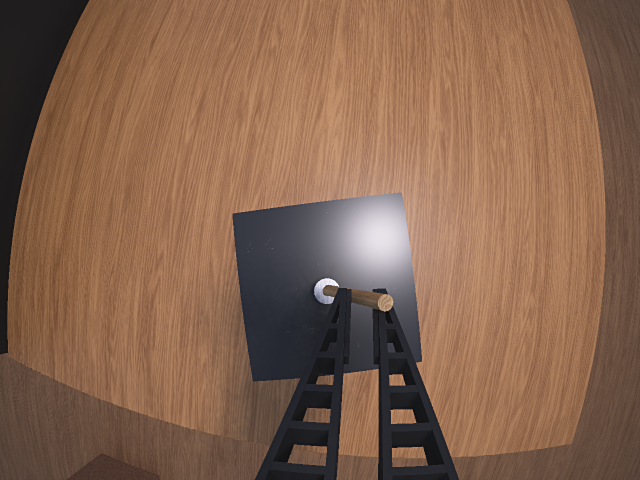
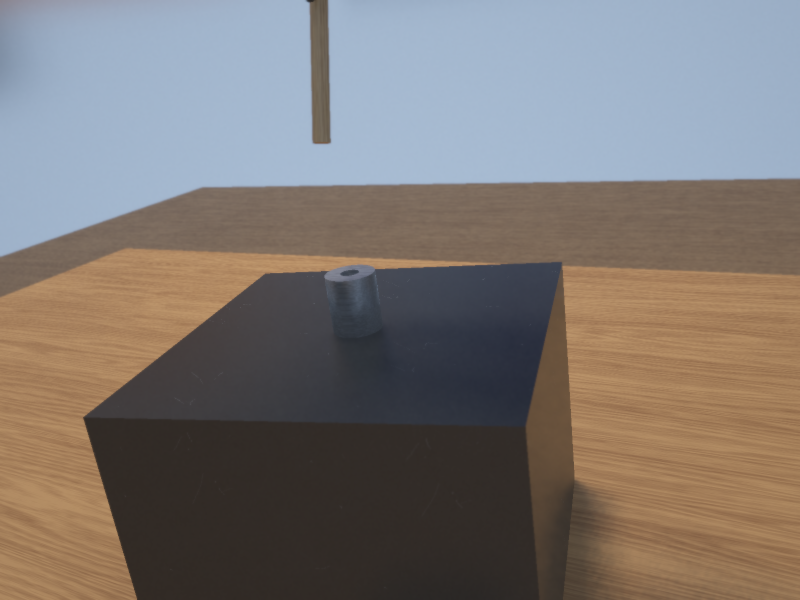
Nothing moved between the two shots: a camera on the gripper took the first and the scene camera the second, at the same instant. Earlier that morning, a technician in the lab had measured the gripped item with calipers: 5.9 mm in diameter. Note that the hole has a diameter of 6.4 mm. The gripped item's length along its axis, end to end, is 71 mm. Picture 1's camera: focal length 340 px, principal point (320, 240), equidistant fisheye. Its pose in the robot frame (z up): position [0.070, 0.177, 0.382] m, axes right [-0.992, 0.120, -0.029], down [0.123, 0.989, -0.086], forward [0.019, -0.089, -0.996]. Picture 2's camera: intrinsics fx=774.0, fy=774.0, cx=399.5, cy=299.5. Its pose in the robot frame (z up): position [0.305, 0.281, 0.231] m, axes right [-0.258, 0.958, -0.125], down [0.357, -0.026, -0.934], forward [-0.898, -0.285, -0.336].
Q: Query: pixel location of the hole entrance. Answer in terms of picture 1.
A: (327, 291)
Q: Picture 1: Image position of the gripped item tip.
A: (328, 290)
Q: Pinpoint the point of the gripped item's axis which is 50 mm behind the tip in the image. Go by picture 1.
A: (363, 297)
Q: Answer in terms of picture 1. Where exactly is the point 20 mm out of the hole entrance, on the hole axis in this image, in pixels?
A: (326, 293)
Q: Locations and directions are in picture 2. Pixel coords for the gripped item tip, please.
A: (321, 143)
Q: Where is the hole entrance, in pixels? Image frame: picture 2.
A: (349, 272)
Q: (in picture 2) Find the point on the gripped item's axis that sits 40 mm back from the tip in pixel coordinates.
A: (319, 14)
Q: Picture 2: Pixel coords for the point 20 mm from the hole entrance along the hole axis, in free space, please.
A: (340, 214)
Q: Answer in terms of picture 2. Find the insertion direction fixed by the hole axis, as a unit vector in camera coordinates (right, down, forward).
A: [0.13, 0.93, 0.34]
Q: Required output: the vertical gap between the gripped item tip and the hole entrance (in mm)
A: 43.4 mm
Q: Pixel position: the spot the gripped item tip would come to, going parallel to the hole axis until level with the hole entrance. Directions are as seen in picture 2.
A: (342, 271)
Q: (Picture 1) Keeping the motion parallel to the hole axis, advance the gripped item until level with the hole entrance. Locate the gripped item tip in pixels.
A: (328, 286)
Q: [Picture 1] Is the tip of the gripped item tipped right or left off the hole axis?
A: left
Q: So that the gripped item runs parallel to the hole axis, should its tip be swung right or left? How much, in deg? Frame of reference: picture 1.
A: right, 16°
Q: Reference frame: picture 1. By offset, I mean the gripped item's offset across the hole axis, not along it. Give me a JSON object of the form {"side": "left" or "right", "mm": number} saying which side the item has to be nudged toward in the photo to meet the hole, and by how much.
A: {"side": "left", "mm": 1.1}
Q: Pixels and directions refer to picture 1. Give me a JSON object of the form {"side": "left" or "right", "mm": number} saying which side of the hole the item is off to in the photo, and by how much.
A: {"side": "right", "mm": 1.1}
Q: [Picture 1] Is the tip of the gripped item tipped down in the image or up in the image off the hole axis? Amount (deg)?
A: 0°
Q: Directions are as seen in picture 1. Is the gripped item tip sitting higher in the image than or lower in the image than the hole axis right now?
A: higher
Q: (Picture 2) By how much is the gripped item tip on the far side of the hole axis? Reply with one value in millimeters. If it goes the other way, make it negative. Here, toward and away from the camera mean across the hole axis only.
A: 2.5
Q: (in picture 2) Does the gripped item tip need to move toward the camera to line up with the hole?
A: yes
